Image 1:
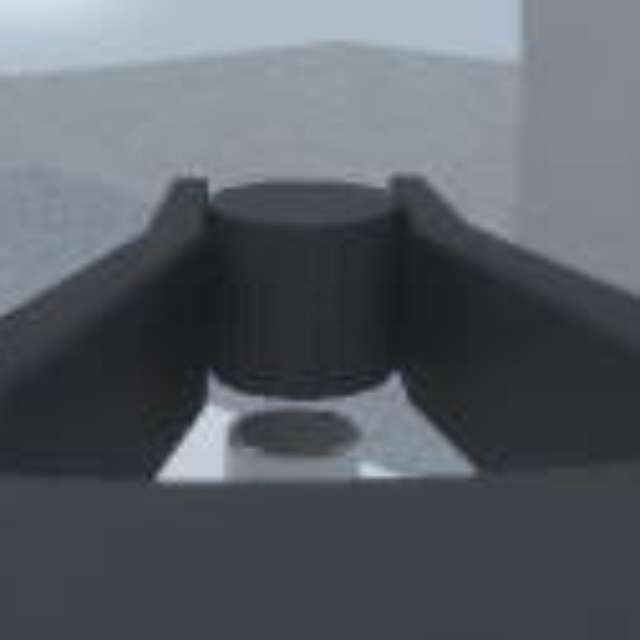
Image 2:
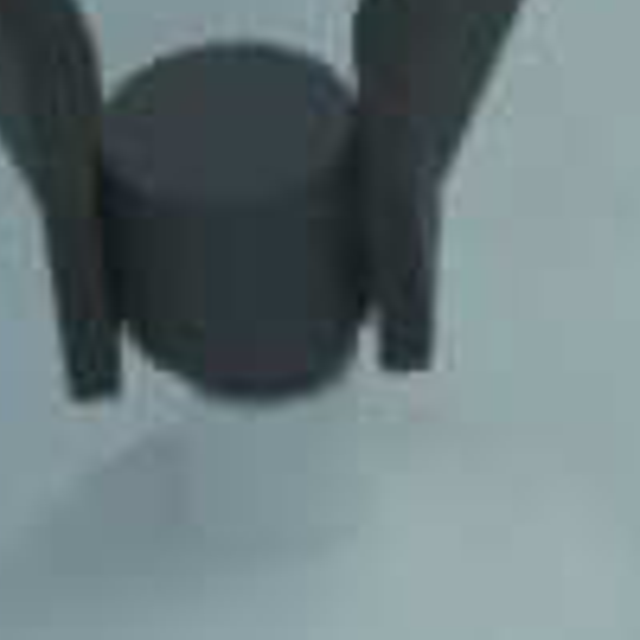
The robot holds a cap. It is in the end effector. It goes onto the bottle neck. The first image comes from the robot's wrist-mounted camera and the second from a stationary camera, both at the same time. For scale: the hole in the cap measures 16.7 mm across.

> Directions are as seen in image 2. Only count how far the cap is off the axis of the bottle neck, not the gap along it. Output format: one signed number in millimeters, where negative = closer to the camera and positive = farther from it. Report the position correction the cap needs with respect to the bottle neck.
2
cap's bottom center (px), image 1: [301, 366]
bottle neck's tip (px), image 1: [293, 431]
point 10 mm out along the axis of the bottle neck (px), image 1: [294, 349]
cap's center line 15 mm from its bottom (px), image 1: [303, 238]
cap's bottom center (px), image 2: [249, 303]
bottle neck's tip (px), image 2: [267, 348]
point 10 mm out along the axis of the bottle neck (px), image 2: [256, 256]
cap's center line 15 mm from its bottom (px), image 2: [231, 162]
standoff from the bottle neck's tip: 7 mm
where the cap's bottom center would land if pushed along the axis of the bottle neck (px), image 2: [257, 367]
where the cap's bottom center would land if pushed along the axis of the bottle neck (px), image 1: [300, 423]
